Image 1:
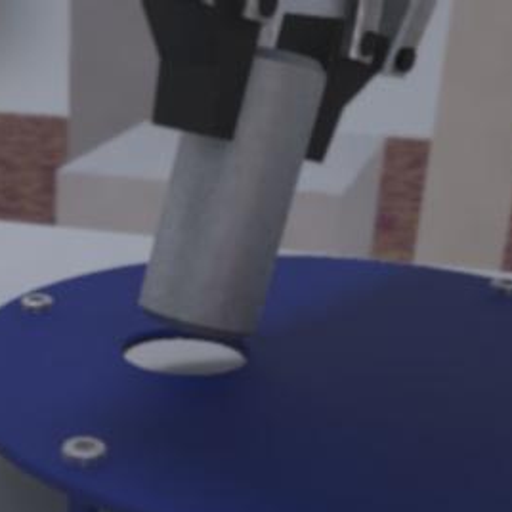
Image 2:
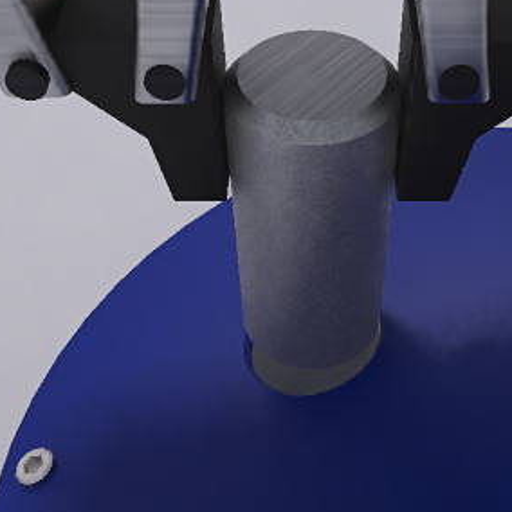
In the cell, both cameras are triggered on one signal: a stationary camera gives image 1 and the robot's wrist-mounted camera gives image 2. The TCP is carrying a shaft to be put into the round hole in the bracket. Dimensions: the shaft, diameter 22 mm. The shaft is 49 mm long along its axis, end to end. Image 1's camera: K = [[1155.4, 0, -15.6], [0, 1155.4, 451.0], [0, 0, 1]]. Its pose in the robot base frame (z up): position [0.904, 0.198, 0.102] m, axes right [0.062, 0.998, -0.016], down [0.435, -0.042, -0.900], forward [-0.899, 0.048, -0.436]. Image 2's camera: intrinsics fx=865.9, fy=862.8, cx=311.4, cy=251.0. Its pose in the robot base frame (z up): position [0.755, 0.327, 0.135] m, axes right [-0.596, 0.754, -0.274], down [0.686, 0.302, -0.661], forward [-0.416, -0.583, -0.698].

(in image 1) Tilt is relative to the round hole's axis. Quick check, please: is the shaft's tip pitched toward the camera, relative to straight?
Yes
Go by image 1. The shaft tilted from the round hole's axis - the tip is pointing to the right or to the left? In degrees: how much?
Left, 11°
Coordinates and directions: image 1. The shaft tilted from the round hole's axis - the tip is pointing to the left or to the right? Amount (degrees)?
Left, 11°
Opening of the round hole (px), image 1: [185, 349]
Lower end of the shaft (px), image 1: [194, 326]
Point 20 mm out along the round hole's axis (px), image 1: [191, 245]
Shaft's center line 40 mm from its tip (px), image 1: [252, 105]
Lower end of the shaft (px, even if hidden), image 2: [311, 319]
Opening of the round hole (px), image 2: [312, 333]
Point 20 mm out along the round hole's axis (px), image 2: [276, 255]
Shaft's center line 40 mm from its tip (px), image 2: [311, 130]
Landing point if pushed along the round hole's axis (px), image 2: [319, 336]
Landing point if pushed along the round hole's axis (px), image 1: [192, 349]
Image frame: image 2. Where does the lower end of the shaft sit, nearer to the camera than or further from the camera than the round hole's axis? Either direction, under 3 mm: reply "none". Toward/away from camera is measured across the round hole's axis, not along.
none
